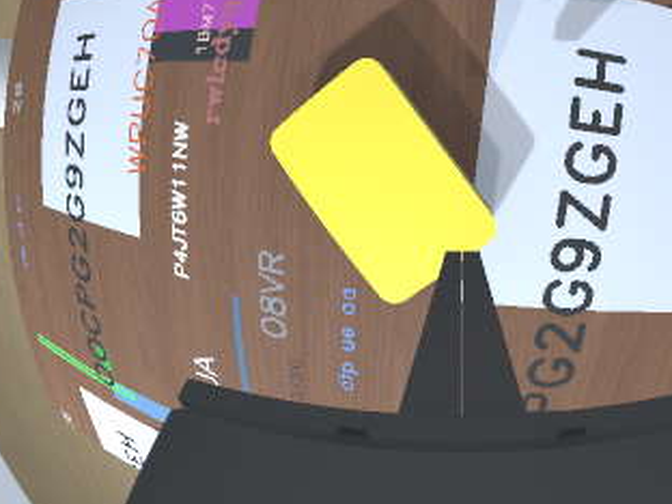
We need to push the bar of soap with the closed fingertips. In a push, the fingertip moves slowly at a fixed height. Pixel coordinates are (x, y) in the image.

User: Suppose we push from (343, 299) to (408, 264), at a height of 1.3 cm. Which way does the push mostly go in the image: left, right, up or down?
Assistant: right

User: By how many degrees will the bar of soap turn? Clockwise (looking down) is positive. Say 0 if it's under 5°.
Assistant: -17
